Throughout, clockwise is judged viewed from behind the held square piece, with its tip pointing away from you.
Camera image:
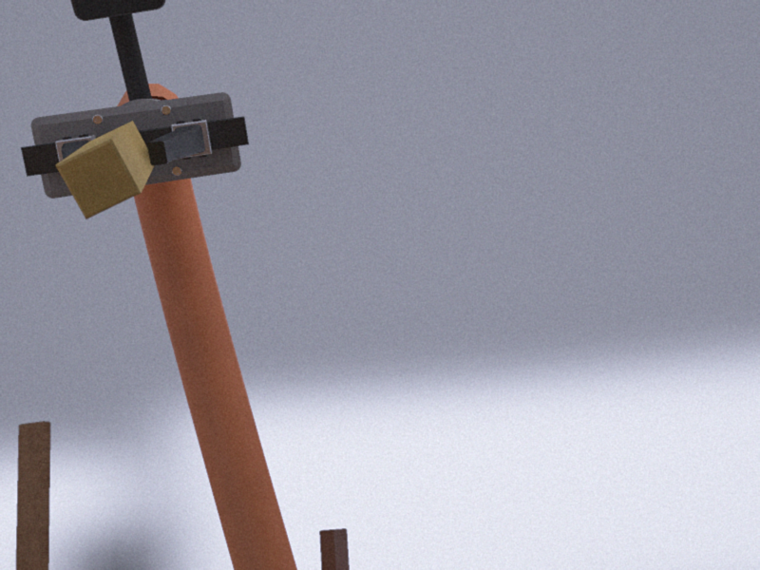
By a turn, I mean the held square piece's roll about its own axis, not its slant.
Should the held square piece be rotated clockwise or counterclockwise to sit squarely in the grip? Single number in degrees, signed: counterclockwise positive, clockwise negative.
18
